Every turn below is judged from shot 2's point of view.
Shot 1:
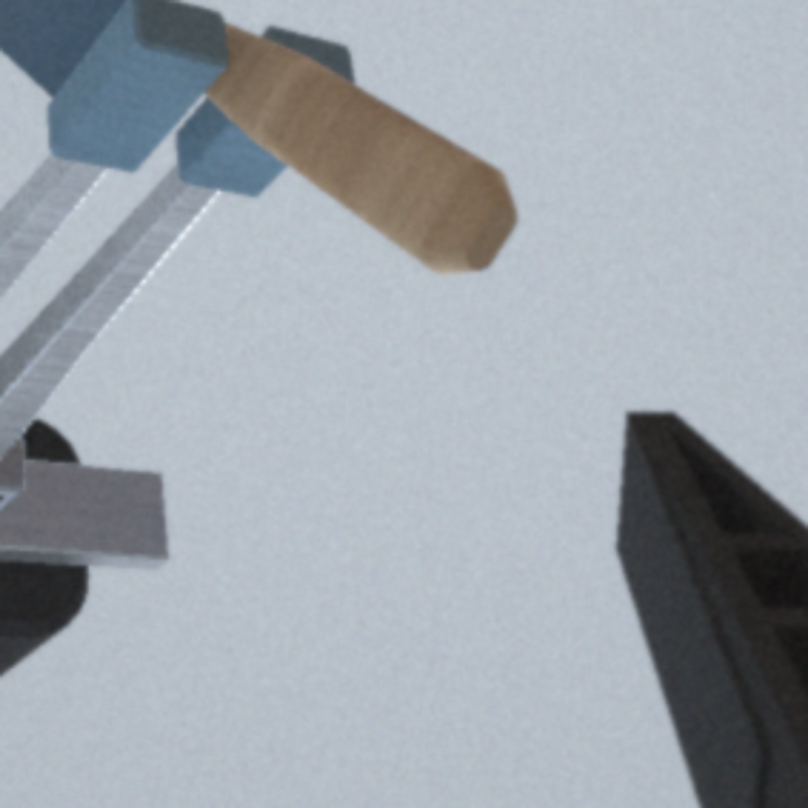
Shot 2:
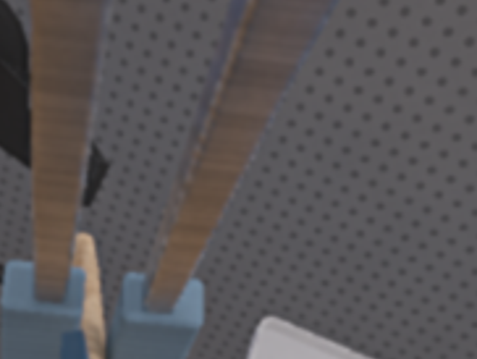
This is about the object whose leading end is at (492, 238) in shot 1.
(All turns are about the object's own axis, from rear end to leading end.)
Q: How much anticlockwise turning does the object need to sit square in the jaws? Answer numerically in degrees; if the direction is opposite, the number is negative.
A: -16

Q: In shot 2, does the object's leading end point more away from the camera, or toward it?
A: Away

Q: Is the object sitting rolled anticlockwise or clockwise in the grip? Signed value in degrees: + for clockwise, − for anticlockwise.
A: -16
